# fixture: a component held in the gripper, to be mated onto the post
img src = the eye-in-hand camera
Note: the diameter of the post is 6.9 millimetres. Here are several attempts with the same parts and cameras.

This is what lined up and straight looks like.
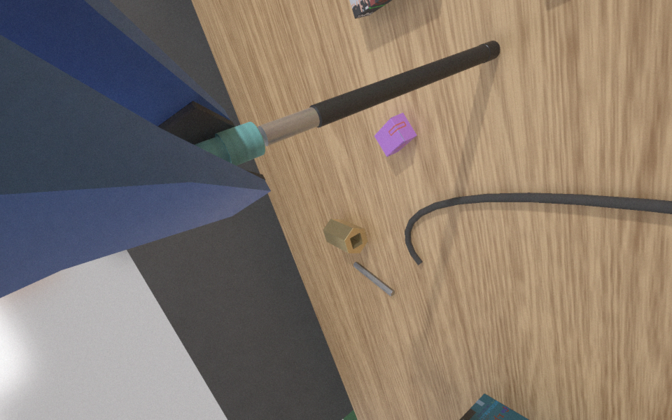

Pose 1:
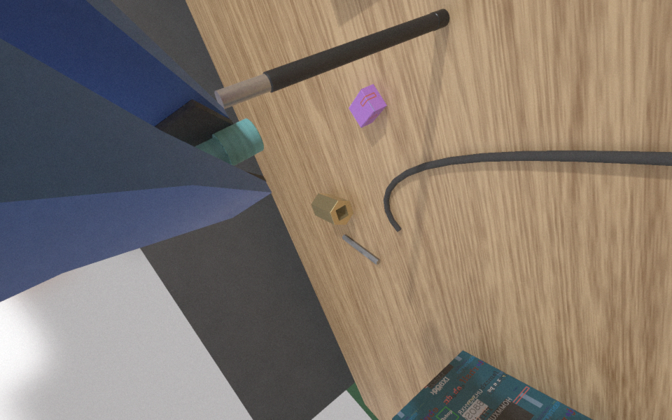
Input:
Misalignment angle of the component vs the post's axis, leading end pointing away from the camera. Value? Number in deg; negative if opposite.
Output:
-1
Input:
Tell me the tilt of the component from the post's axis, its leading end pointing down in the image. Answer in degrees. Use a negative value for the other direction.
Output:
-3
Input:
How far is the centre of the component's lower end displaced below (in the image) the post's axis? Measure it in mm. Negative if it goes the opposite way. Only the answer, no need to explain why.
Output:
14
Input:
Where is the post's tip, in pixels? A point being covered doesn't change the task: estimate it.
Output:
[219, 100]
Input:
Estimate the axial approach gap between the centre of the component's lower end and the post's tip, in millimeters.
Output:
0

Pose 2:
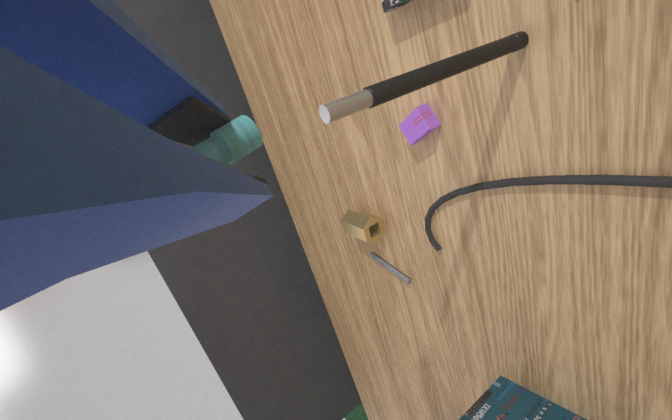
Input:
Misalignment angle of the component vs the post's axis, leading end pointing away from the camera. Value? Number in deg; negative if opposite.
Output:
6
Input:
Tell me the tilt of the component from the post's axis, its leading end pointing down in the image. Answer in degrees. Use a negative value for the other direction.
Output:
-10
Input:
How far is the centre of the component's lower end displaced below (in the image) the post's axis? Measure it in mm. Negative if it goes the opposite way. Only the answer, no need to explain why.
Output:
-3
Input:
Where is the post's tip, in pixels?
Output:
[324, 114]
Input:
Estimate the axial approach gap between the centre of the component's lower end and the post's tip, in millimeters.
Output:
27

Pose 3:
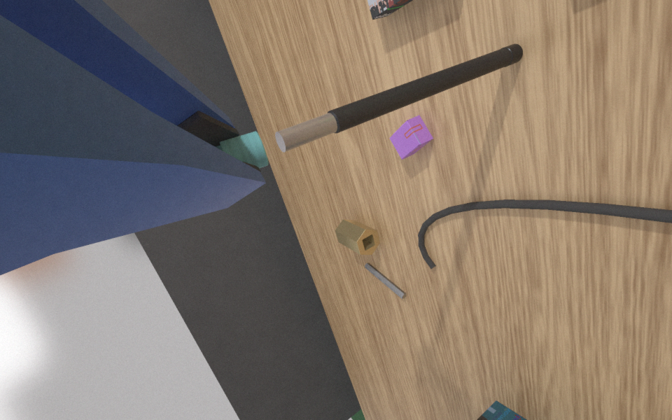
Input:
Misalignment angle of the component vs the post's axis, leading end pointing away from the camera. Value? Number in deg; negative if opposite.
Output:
-10
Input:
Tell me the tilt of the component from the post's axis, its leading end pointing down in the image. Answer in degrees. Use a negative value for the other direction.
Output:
3
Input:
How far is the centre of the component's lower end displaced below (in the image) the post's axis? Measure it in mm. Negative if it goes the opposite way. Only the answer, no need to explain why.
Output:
0
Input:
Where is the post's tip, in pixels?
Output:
[280, 142]
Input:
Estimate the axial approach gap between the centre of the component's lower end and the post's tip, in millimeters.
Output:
6

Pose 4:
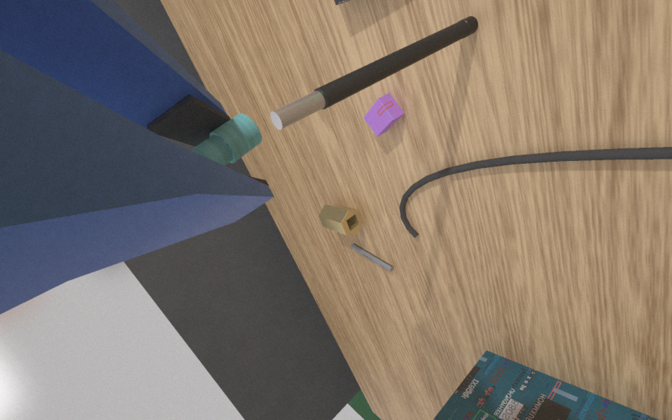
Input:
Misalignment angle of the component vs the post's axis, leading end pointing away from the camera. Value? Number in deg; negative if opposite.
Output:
5
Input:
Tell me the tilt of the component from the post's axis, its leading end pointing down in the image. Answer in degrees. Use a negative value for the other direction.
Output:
-8
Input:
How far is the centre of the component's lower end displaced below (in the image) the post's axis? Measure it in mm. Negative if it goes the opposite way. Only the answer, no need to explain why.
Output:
-1
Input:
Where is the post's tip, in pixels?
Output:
[276, 120]
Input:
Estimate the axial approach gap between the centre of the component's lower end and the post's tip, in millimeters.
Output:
12

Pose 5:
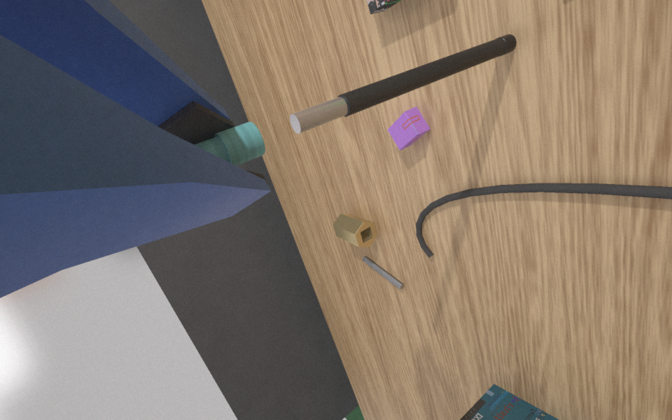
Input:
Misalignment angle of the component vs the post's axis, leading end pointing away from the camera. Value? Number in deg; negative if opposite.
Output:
0
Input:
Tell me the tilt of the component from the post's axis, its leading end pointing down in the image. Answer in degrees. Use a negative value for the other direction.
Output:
0
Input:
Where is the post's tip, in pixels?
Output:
[295, 124]
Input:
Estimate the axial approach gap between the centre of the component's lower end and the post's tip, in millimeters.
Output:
14

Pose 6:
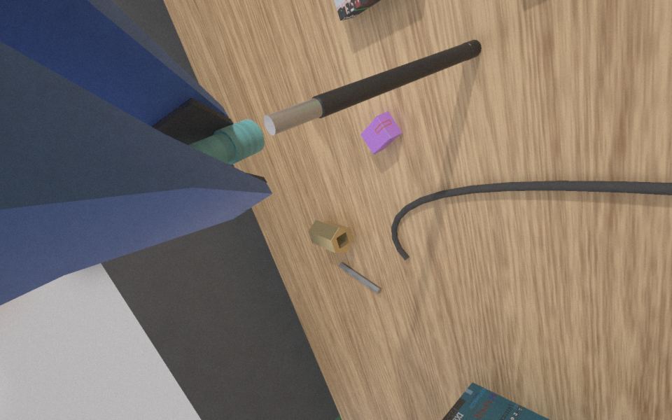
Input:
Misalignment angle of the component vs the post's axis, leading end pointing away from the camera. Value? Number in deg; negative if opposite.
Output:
14
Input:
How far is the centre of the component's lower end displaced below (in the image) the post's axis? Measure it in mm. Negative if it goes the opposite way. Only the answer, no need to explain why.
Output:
1
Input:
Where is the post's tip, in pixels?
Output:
[269, 125]
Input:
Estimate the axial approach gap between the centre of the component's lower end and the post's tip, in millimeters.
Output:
6

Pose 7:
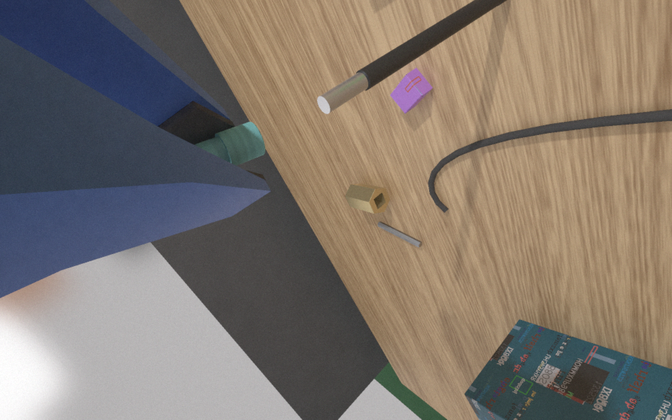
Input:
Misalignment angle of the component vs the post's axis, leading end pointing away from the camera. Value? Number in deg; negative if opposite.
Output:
0
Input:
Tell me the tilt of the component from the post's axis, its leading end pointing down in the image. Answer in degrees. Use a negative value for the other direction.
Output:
10
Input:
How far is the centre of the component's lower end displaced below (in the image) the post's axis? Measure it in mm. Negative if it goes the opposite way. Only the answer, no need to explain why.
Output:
-2
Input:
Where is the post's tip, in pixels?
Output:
[323, 105]
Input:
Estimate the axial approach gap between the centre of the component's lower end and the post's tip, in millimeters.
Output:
29
